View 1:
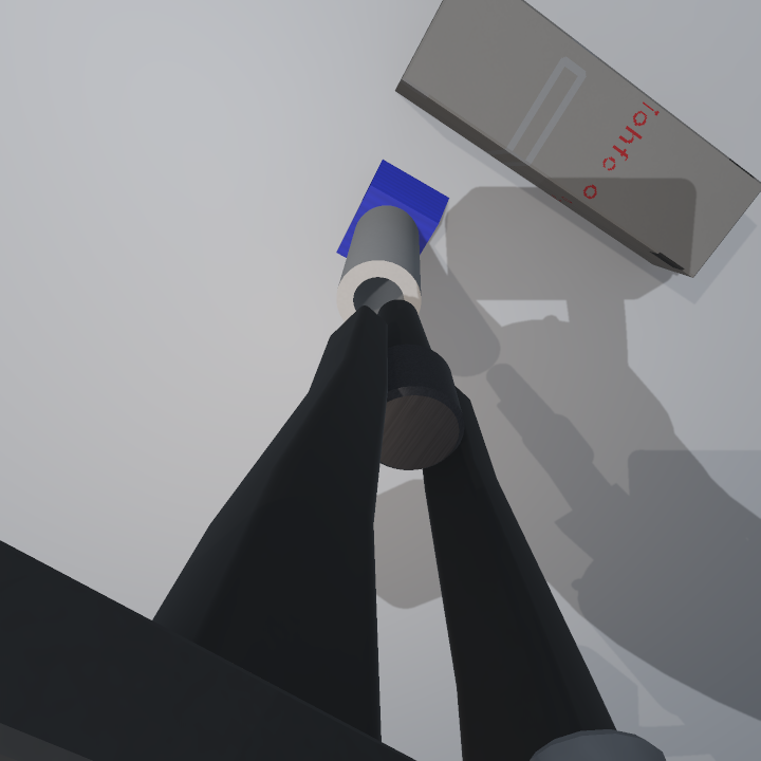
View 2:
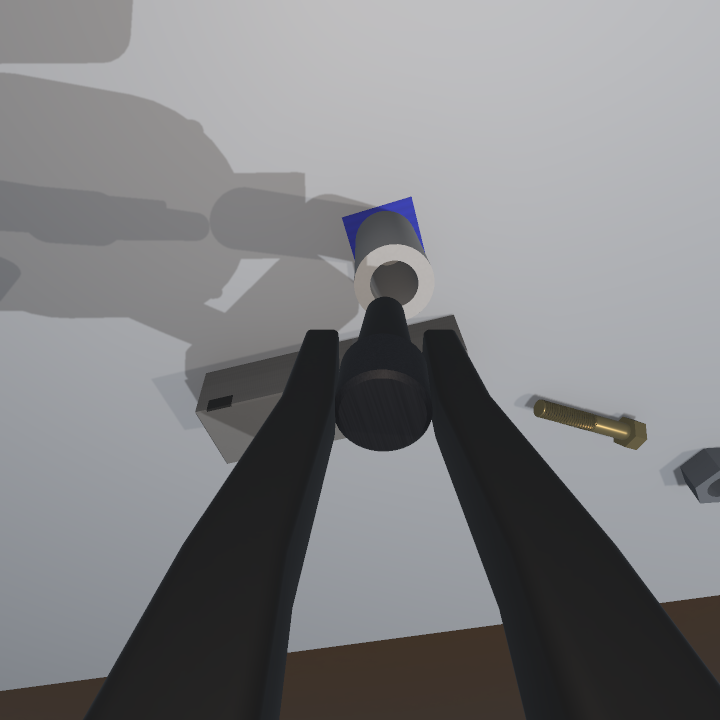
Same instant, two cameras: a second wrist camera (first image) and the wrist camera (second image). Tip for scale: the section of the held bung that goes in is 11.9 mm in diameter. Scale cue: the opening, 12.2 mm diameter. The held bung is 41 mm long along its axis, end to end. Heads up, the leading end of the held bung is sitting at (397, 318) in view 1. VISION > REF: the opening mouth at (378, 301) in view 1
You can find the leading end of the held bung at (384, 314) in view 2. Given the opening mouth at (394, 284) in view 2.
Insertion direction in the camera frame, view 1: [0.05, -0.54, 0.84]

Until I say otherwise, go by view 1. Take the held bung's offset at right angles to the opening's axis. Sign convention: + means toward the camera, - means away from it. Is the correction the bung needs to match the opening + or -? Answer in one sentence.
The correction is -.

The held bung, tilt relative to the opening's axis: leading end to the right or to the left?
Left
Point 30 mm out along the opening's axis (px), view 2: (403, 330)
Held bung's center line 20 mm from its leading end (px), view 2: (383, 355)
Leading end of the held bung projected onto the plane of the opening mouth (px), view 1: (398, 298)
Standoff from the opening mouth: 10.9 mm

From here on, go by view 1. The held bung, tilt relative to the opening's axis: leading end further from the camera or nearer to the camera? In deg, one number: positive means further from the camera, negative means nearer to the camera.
1

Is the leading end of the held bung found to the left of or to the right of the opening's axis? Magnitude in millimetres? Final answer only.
4.6 mm right

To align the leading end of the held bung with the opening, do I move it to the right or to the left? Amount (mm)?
4.6 mm left
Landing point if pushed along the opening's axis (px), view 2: (383, 299)
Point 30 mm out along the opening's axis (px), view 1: (370, 366)
